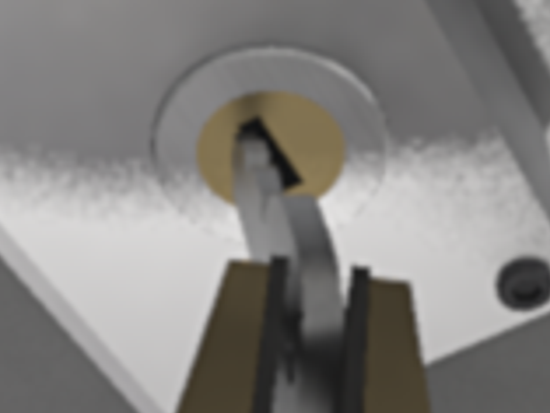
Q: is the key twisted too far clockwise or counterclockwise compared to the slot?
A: clockwise
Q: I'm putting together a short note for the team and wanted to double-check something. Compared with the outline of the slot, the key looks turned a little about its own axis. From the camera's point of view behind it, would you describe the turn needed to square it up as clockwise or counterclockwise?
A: Counterclockwise
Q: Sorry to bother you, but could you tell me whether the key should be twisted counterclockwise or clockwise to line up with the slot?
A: Counterclockwise
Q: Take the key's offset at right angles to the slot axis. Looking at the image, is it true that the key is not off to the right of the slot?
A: Yes
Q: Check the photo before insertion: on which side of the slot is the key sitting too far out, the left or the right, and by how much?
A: The left, 2.7 mm
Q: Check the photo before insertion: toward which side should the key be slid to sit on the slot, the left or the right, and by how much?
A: The right, 2.7 mm
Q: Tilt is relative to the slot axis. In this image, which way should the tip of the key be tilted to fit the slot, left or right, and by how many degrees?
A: Right, 8 degrees
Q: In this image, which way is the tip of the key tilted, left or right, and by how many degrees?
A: Left, 8 degrees
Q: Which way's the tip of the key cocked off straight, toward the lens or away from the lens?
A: Away
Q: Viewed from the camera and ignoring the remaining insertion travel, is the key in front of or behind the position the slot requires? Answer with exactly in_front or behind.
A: in_front
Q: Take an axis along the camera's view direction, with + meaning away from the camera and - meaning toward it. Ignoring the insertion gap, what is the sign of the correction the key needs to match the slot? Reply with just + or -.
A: +
